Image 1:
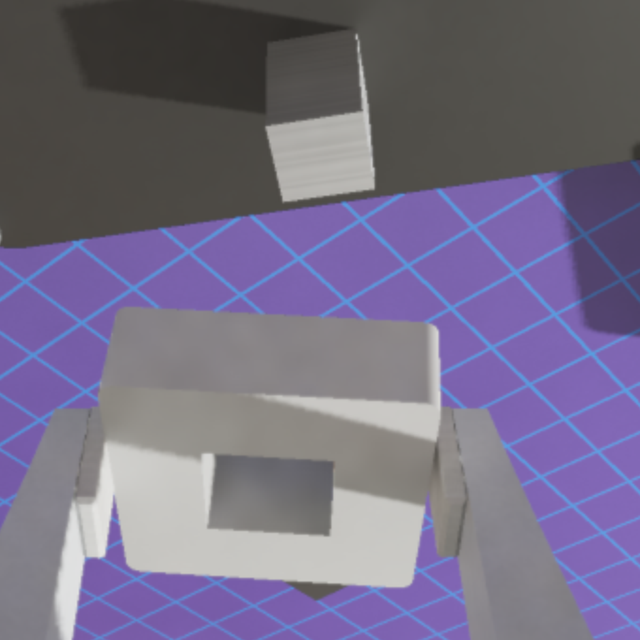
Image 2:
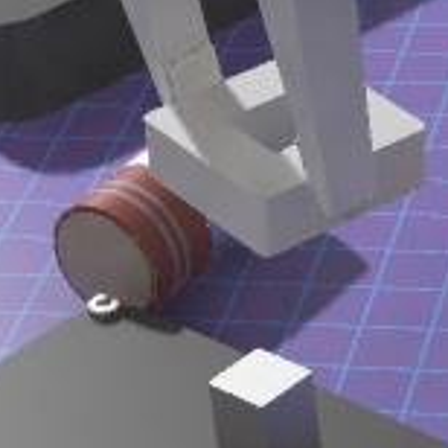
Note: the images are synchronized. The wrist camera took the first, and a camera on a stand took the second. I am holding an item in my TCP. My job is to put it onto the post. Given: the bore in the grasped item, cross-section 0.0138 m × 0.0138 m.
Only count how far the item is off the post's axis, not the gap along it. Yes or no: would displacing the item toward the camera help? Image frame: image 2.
No
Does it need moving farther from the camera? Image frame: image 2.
Yes.
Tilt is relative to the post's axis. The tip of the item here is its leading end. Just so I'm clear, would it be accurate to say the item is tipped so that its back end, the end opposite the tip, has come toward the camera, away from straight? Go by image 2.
Yes
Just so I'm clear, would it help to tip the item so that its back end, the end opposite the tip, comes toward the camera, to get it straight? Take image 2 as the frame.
No
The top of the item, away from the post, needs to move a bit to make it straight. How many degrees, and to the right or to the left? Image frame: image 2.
2.9° to the left
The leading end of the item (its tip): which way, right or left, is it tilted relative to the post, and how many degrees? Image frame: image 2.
Left, 2.9°
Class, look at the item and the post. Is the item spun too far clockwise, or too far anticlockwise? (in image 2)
clockwise
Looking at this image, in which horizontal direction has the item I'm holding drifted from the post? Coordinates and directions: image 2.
To the right.
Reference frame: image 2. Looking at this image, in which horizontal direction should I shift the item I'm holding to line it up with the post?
To the left.
